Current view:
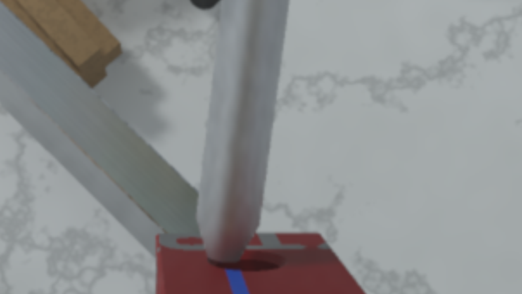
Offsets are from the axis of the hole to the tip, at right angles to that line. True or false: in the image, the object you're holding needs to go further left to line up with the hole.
False
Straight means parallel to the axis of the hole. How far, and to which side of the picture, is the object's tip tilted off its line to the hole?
6.0° to the left
